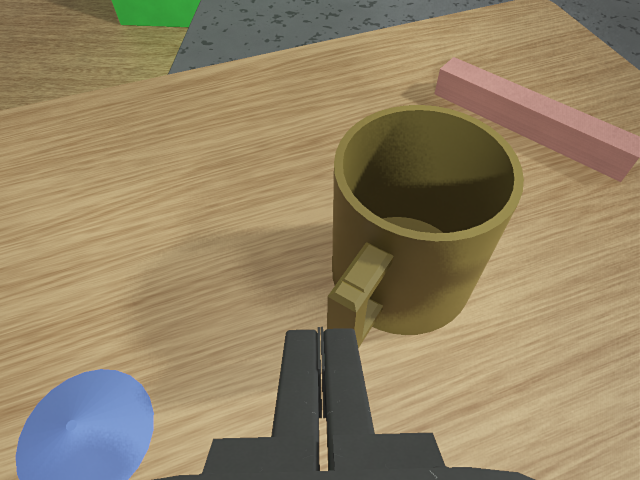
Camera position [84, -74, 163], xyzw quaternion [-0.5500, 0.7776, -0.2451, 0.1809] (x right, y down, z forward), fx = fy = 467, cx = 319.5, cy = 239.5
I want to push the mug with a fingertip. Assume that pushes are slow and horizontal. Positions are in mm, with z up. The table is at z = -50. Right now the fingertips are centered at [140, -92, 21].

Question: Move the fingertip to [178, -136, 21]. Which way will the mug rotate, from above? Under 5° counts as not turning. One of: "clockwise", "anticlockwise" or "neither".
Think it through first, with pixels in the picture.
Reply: The push goes from [320, 348] to [396, 222].
In the picture, it goes mostly up.
The center of mass is at [404, 242]. Projected to the push's height, it's at [417, 189].
The push's line passes through the center of mass.
Pushing up, through the center of mass, slides it with almost no turn.
Answer: neither
